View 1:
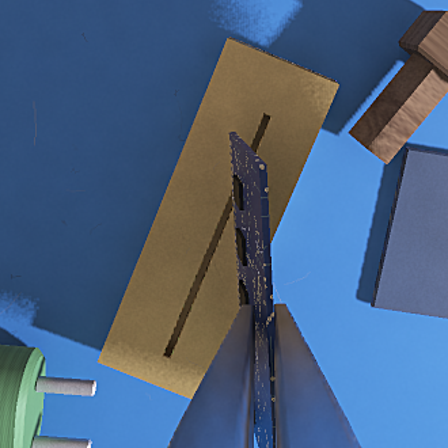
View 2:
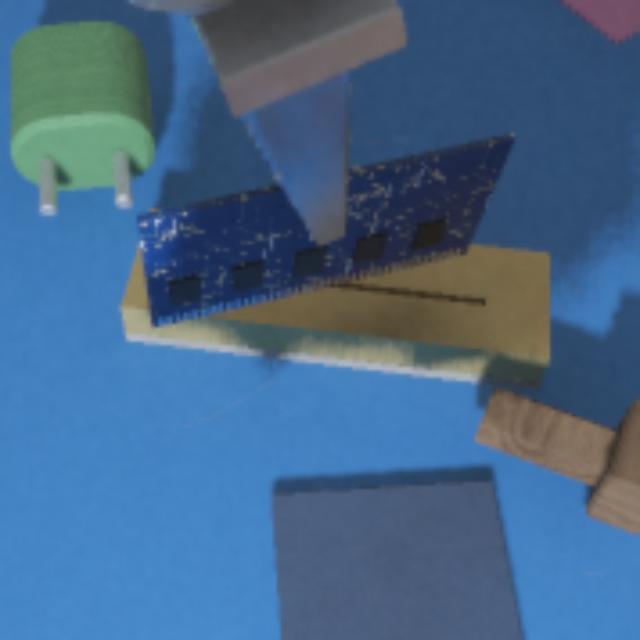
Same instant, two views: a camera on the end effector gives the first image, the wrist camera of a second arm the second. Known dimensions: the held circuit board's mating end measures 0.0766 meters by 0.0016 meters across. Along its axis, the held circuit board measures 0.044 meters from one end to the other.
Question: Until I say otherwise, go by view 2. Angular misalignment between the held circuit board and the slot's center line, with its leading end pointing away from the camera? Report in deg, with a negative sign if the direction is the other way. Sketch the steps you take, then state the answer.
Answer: If it were straight, the held circuit board would be seen about 41° from end-on
It's seen about 30° from end-on
Its back end leans 41 - 30 = 11° towards the camera, so its leading end points away from the camera
Answer: 11

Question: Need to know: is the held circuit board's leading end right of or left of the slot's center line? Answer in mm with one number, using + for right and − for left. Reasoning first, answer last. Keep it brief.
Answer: Leading end at (312, 288), slot at (327, 282)
Gap along the axis ≈ 7.7 mm
Pushed straight in, it lands at (311, 309)
Its miss has a component of 14.4 px left
Scale that way ≈ 4.14 px/mm
Offset = 14.4 / 4.14 = 3.5 mm
Answer: -3.5

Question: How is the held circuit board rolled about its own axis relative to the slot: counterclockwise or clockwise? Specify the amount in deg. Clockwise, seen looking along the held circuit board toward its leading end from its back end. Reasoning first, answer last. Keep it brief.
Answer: Across its leading end, its midline runs from (158, 324) to (458, 253)
Matched to the slot, that would run from (157, 263) to (467, 313)
So it's rolled about 25° counterclockwise
Answer: counterclockwise, 25°

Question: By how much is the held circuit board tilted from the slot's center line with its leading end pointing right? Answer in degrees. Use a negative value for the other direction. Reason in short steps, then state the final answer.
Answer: Leading end at (312, 288)
10 mm back along its center line: (316, 265)
If it were straight, that would be at (313, 258)
The difference has a component of 2.7 px right
At about 4.46 px/mm, that's 2.7 / 4.46 = 0.6 mm
Its back end leans asin(0.6 / 10) = 3° that way, so its leading end points left
Answer: -3

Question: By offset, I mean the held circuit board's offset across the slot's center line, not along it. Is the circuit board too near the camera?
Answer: Yes
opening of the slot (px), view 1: (215, 239)
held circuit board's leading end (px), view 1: (239, 269)
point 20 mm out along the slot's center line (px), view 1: (209, 264)
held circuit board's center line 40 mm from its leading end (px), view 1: (268, 334)
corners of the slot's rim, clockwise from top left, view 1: (262, 118), (269, 121), (171, 354), (165, 351)
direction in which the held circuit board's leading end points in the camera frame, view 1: [-0.18, -0.14, 0.97]
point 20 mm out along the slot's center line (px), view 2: (331, 224)
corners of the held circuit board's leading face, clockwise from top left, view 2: (158, 321), (457, 250), (459, 256), (159, 327)
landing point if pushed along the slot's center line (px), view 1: (240, 259)
